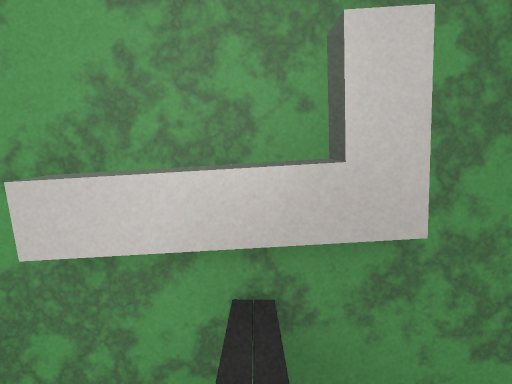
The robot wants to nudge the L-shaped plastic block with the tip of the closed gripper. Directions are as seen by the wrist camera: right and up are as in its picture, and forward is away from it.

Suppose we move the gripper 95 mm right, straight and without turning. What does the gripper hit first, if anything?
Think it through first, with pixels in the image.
Path of the gripper's tip: (253, 313) to (501, 313)
Height above the table: 7 mm to 7 mm
Nothing is in the way.
Answer: Nothing

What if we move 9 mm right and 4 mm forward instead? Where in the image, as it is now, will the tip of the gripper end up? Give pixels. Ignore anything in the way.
(275, 309)
